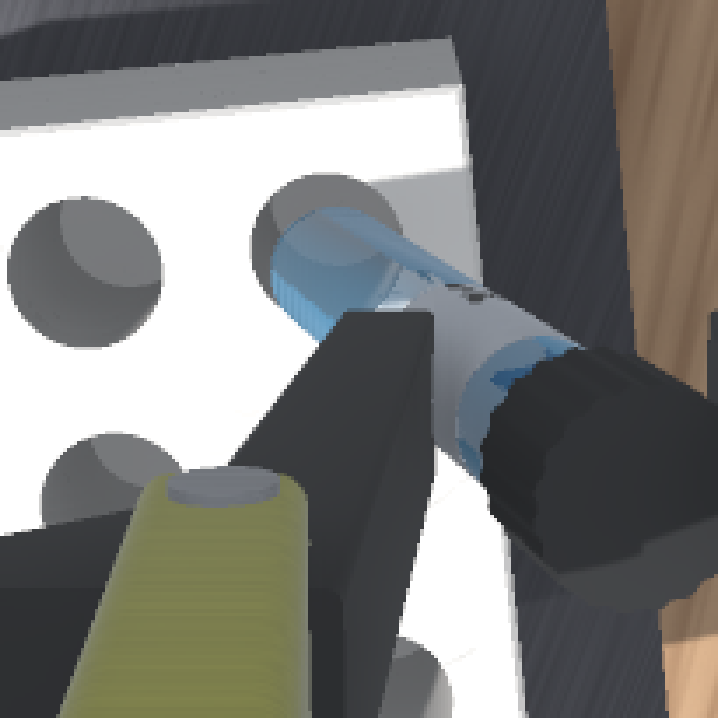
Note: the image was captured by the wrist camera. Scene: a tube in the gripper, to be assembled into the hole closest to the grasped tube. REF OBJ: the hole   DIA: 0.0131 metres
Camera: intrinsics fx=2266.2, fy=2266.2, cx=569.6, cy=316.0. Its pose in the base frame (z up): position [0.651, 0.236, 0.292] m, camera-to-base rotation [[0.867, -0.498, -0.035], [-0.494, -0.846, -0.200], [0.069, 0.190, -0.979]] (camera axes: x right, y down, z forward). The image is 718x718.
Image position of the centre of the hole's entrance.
(327, 248)
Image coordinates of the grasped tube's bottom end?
(330, 267)
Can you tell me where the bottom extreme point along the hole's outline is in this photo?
(329, 324)
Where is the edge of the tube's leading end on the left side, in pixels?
(274, 271)
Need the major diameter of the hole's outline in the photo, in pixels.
154
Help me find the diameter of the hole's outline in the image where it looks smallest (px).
150
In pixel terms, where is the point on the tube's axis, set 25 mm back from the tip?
(420, 334)
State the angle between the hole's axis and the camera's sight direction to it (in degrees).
10
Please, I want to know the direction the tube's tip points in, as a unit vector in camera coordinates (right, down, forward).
[-0.36, -0.21, 0.91]
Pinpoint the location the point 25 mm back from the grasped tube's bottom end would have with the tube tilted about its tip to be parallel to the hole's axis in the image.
(318, 327)
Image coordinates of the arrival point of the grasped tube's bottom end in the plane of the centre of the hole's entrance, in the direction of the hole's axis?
(333, 254)
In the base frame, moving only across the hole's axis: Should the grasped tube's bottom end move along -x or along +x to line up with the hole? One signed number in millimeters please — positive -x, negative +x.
0.2
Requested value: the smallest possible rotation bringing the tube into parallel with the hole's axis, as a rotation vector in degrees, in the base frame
[-10, -14, 0]
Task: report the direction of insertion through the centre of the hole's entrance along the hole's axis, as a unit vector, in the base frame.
[0.00, 0.00, -1.00]
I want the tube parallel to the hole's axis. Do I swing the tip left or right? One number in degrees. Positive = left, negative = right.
-17
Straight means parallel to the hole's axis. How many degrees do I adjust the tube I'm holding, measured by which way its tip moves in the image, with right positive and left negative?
17°
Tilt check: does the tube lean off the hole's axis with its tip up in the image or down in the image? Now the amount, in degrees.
2° up
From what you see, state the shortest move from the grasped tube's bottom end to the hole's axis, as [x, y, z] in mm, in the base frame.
[-0.2, 0.7, 0.0]
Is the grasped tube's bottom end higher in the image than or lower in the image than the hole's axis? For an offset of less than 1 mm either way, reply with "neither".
neither
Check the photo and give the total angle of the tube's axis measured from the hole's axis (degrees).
17
